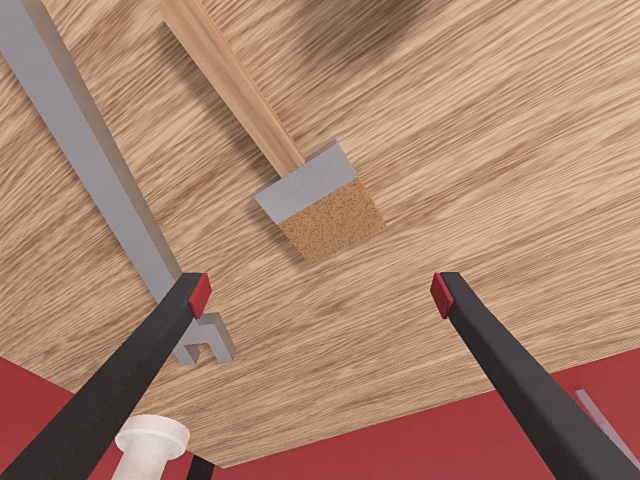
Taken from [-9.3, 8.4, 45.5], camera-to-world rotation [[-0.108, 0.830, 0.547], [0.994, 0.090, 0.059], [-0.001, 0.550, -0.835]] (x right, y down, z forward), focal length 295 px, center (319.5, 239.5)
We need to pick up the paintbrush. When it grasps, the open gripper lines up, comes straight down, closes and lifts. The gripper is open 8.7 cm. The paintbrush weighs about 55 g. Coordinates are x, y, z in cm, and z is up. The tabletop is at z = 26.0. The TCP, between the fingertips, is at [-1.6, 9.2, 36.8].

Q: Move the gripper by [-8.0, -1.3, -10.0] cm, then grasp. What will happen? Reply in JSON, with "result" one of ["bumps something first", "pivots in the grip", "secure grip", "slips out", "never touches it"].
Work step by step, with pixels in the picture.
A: Open fingertips: [230, 37] and [395, 37]
Their height above the table: 0.8 cm
Way in: a finger hits the paintbrush at [225, 47].
Answer: {"result": "bumps something first"}

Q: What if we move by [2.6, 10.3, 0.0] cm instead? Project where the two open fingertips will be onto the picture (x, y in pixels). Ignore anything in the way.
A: [443, 341] and [632, 341]

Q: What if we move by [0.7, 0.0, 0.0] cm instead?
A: [211, 294] and [426, 294]
